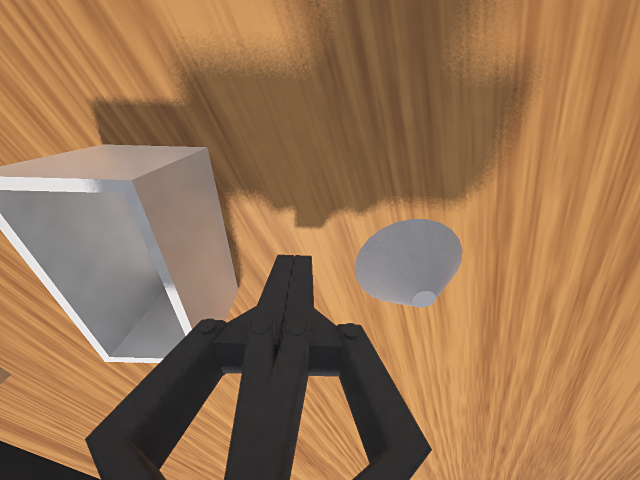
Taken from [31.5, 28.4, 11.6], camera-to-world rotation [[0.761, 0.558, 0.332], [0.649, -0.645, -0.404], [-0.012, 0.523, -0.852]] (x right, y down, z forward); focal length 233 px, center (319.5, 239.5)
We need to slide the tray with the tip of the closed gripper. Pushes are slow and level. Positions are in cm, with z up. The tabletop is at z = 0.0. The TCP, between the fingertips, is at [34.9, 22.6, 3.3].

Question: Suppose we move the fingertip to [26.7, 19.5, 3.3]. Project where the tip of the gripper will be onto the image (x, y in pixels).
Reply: [77, 207]

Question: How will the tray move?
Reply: It slides, and turns counterclockwise by about 45° (seen from above).
